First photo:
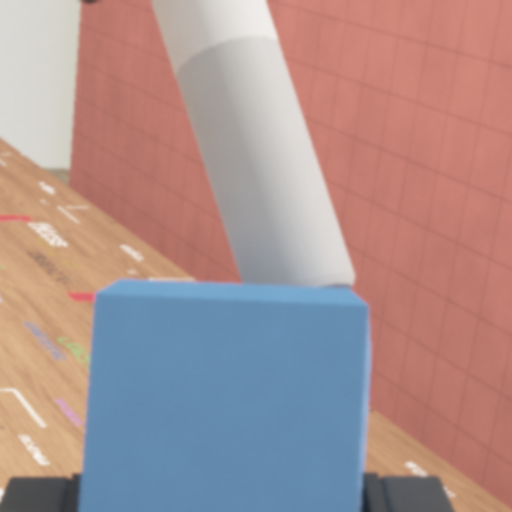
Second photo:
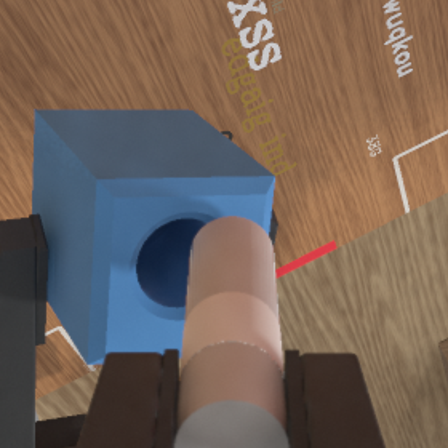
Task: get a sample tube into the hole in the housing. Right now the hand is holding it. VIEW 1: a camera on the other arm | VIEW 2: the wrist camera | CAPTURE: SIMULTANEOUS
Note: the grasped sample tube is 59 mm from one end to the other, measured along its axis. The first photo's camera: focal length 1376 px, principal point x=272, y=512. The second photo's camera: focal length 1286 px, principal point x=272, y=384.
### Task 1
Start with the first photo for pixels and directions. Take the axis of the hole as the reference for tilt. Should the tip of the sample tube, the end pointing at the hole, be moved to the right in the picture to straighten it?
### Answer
No

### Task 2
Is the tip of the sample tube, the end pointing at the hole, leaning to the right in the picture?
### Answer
Yes
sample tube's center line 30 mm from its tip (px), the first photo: x=226, y=57

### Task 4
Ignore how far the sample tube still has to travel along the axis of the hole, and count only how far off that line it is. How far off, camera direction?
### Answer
2 mm too far from the camera.

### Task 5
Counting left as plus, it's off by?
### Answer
-7 mm

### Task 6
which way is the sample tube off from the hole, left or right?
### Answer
right
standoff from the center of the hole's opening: 2 mm
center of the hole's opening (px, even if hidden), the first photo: x=245, y=312
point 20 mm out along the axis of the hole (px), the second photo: x=233, y=321
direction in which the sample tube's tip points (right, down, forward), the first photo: [0.30, 0.95, -0.07]
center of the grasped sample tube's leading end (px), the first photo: x=305, y=301
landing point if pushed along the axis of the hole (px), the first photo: x=304, y=320
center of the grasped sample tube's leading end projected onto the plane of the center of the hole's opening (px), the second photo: x=227, y=248
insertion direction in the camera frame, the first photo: [-0.06, 1.00, -0.07]
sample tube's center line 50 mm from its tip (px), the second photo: x=231, y=413
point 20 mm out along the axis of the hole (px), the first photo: x=257, y=138
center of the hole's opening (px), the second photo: x=185, y=267
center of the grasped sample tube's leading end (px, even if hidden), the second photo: x=232, y=253

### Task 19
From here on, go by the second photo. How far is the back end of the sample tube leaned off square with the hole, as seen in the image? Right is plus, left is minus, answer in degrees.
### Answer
-21°

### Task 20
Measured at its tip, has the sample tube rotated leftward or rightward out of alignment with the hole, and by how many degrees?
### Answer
Rightward, 21°
